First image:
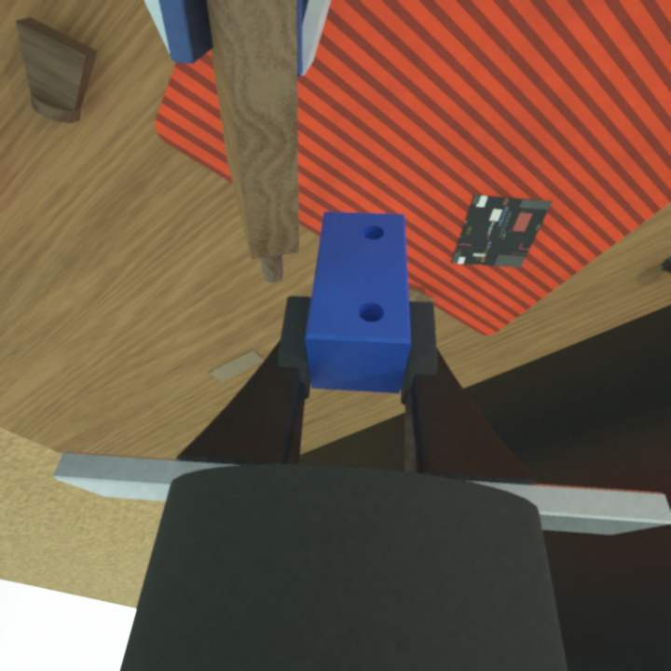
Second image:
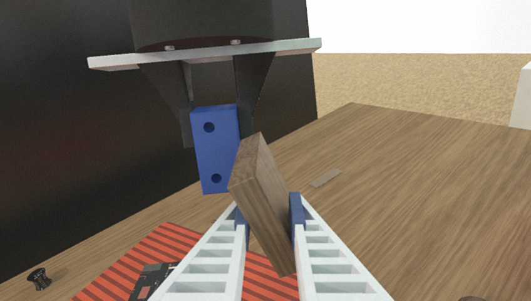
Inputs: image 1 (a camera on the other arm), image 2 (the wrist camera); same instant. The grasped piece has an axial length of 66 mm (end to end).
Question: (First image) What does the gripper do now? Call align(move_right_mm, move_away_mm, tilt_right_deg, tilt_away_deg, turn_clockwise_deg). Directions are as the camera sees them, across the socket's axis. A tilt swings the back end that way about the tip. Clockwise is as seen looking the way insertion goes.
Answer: align(30.3, -13.2, -5, -3, 20)
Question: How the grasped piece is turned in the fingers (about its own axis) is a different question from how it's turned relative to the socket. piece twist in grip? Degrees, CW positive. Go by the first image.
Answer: -25°
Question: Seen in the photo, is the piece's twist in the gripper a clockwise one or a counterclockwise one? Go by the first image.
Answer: It's a counterclockwise twist.
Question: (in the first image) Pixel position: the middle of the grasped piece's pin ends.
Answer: (262, 242)
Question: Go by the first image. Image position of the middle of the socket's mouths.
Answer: (372, 269)
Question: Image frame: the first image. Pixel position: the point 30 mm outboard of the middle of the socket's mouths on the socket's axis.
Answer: (380, 167)
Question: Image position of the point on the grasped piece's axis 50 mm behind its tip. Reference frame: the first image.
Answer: (243, 32)
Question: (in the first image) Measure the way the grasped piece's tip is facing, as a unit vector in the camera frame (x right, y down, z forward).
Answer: [-0.06, 0.64, 0.77]
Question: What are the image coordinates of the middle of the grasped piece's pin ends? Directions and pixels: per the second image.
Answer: (269, 162)
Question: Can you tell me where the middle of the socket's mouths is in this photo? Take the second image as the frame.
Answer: (212, 153)
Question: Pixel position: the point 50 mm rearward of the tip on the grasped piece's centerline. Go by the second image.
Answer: (268, 208)
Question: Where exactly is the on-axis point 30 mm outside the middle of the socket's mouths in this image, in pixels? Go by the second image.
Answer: (205, 172)
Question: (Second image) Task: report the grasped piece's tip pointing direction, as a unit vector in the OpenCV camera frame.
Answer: [0.02, -0.35, 0.94]
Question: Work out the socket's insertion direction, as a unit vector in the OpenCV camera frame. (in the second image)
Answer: [-0.05, -0.29, 0.96]
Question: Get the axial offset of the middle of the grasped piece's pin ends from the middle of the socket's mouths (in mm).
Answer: 1 mm
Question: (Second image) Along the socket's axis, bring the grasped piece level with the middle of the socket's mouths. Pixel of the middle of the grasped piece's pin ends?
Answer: (269, 162)
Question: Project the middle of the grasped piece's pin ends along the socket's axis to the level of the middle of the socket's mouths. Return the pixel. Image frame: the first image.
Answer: (263, 244)
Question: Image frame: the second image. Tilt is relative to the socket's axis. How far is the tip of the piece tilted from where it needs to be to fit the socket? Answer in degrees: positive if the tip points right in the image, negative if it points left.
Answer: +3°
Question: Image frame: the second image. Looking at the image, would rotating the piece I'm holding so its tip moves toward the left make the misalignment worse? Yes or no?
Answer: No
